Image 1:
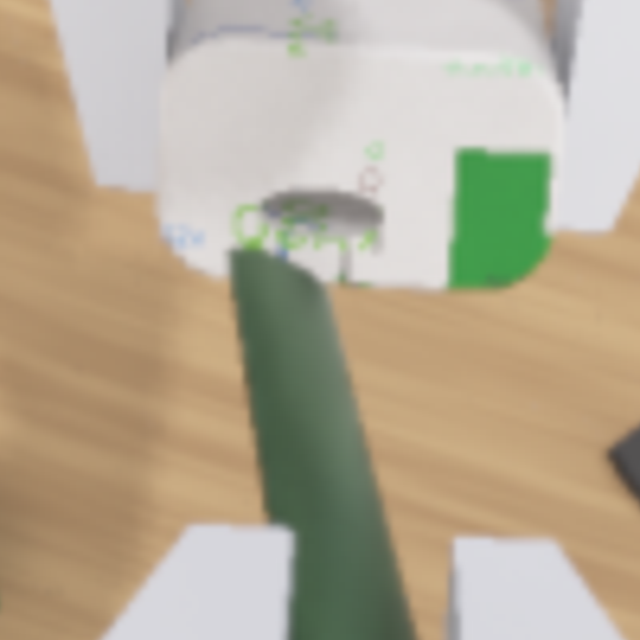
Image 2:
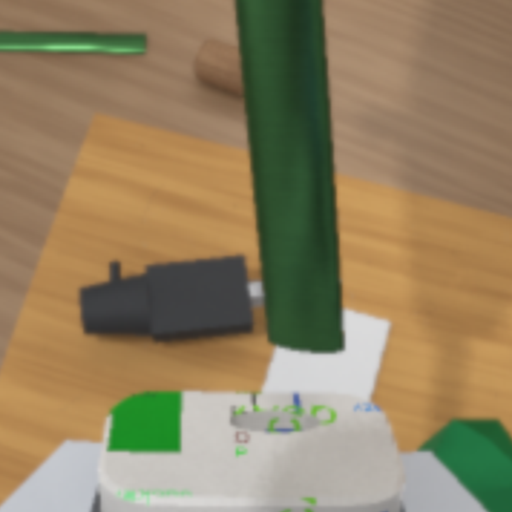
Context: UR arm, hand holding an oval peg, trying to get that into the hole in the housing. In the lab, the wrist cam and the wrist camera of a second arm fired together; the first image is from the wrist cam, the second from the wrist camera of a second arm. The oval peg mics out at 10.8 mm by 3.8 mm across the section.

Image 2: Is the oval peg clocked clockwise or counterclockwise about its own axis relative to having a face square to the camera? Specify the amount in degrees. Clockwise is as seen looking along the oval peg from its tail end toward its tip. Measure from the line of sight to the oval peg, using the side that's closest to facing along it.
23° clockwise
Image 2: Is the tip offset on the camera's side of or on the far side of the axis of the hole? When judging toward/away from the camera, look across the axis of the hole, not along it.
far side
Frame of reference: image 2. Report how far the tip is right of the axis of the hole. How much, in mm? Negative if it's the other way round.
3.3
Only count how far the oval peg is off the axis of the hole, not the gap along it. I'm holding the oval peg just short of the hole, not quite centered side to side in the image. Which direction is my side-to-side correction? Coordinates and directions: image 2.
Leftward.
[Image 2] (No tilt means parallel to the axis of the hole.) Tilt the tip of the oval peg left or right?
Left
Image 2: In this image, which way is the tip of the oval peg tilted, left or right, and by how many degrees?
Right, 8 degrees
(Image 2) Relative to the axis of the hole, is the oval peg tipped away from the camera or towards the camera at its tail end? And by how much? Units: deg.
2° towards
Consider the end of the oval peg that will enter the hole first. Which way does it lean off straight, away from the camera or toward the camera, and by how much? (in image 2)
Away from the camera, 2°
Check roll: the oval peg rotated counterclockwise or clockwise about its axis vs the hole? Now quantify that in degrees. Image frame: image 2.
27° clockwise
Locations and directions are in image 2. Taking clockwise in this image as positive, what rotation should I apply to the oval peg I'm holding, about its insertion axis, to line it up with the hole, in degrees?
-27°
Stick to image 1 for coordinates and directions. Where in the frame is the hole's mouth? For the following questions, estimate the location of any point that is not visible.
[320, 214]
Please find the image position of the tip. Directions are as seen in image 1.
[278, 275]
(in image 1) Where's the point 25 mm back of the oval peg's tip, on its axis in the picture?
[304, 406]
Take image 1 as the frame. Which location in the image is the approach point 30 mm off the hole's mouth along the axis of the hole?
[309, 360]
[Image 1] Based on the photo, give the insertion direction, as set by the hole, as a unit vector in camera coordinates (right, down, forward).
[-0.01, -0.30, 0.95]
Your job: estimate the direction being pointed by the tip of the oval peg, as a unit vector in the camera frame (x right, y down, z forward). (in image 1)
[-0.14, -0.30, 0.94]
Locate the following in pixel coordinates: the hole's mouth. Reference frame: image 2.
[275, 421]
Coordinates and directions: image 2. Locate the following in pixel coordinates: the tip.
[305, 344]
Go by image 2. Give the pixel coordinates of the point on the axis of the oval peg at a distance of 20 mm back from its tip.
[294, 202]
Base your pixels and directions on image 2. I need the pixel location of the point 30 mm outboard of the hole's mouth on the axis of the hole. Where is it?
[288, 213]
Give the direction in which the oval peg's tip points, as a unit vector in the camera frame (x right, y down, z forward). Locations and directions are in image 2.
[0.09, 0.94, 0.34]
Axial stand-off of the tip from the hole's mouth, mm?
11.2 mm
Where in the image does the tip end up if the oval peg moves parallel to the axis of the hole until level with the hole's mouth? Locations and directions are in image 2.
[300, 415]
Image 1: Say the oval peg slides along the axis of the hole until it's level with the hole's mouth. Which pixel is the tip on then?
[284, 225]
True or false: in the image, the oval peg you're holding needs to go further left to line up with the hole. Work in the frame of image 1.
False
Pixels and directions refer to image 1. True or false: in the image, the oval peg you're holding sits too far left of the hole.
True
